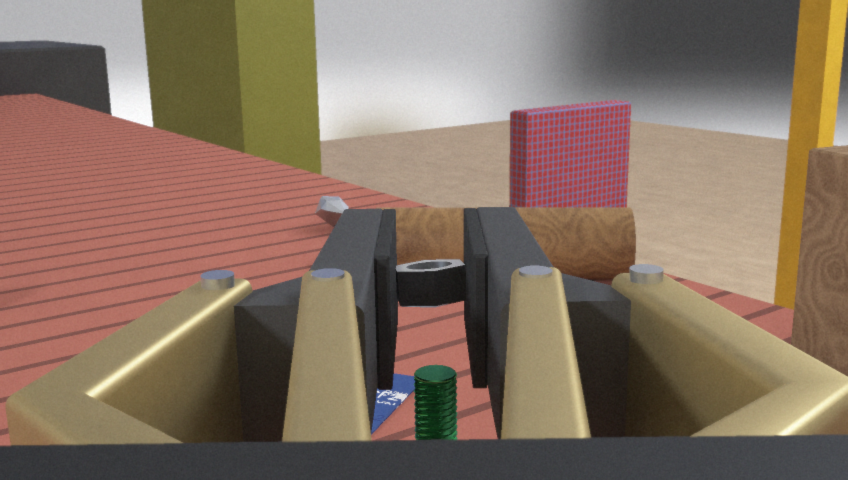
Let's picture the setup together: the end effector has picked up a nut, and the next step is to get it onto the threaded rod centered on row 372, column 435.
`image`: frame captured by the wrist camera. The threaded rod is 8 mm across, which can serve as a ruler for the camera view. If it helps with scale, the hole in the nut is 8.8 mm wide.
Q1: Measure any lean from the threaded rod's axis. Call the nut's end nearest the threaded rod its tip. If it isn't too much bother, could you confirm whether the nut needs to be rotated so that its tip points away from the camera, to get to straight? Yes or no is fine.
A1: Yes
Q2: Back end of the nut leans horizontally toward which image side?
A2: Left
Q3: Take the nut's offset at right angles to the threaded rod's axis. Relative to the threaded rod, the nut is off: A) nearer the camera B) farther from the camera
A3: B
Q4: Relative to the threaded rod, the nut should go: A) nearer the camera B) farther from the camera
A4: A
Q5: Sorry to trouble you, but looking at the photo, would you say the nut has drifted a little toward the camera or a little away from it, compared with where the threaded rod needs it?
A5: away
